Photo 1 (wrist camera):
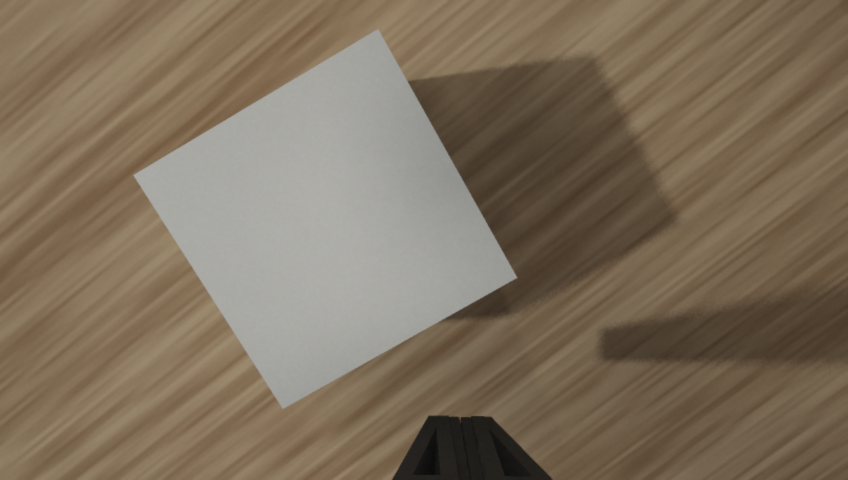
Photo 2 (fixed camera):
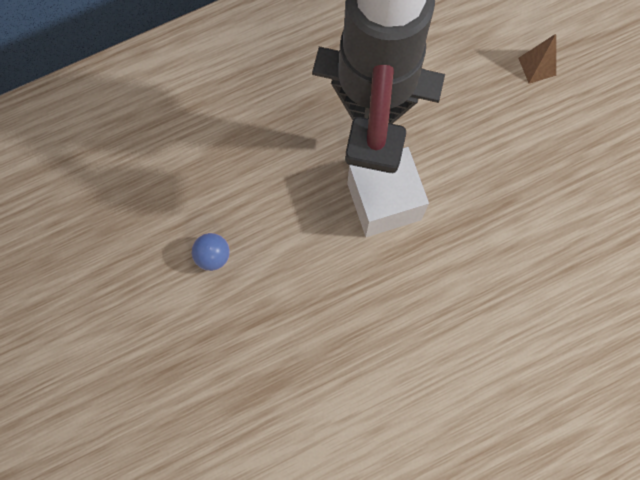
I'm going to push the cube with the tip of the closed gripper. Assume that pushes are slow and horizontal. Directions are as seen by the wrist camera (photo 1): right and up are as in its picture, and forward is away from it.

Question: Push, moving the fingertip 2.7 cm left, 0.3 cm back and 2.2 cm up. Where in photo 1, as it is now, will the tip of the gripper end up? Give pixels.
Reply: (331, 337)

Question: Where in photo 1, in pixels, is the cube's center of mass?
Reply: (347, 216)

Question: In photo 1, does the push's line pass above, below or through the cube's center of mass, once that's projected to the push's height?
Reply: Below it

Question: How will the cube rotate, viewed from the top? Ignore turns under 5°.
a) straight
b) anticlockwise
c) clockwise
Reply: c
